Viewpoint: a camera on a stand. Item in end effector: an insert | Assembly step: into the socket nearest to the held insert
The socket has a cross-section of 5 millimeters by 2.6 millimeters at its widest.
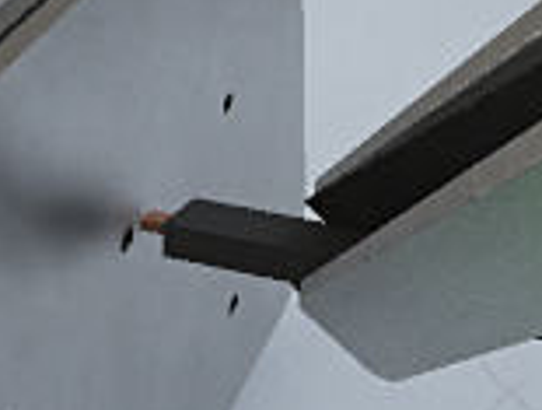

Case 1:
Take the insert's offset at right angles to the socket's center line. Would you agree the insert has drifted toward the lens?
No
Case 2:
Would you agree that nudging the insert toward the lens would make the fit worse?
No
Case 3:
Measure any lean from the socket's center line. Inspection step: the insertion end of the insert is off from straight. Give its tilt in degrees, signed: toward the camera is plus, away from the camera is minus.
-7.5°
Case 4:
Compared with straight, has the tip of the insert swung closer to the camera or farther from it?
farther
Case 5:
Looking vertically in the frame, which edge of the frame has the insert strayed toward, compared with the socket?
The top edge
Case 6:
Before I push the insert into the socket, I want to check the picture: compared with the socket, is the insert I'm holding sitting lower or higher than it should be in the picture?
higher
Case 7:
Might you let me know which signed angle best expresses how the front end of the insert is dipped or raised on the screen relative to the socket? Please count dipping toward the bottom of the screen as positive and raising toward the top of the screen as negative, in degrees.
-4.3°
